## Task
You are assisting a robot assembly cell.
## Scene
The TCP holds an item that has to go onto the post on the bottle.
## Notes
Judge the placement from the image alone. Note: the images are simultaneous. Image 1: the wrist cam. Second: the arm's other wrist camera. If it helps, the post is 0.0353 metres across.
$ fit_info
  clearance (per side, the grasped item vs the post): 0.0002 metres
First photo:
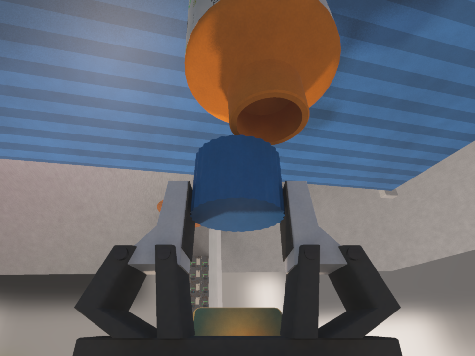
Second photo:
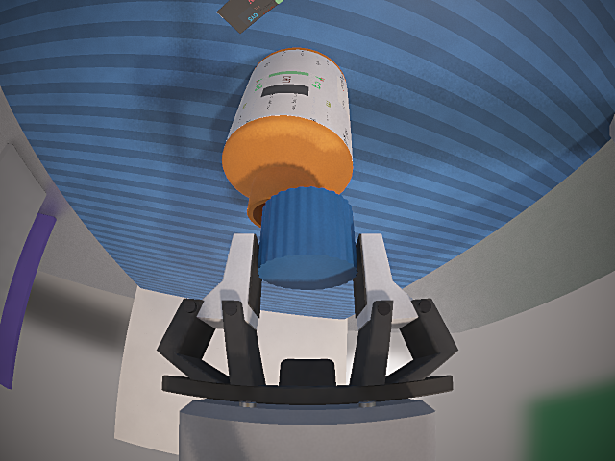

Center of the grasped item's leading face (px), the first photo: x=237, y=161
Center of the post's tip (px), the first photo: x=269, y=122
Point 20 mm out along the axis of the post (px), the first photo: x=274, y=160
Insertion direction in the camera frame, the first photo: [-0.05, -0.87, 0.50]
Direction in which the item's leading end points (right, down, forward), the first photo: [0.00, -0.87, 0.49]
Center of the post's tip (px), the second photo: x=280, y=217
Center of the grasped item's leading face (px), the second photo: x=307, y=214
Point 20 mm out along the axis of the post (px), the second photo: x=276, y=253
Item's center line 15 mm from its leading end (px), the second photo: x=307, y=244
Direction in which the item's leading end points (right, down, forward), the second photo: [0.00, -0.87, 0.49]
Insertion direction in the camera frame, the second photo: [0.05, -0.87, 0.49]
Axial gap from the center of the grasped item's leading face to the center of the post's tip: 8.1 mm
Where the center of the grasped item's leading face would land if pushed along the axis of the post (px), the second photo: x=308, y=199
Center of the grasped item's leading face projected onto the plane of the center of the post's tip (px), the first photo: x=236, y=147

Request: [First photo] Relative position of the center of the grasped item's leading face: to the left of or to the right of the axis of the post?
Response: Left

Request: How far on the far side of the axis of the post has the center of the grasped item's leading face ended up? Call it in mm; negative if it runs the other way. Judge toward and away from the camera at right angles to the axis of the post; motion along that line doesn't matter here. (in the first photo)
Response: 15.3

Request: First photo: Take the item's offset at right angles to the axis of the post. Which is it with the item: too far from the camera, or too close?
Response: Too far from the camera, 15.3 mm.

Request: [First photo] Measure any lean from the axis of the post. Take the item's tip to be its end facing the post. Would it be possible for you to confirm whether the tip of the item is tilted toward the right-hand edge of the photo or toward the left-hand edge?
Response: It is tilted toward the right-hand edge.

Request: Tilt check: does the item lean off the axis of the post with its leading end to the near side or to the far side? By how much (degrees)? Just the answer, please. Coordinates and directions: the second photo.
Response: 1° to the far side

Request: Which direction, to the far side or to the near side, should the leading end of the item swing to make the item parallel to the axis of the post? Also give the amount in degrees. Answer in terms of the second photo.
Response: 1° to the near side

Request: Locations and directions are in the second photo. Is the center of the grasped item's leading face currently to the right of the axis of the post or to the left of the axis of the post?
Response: Right
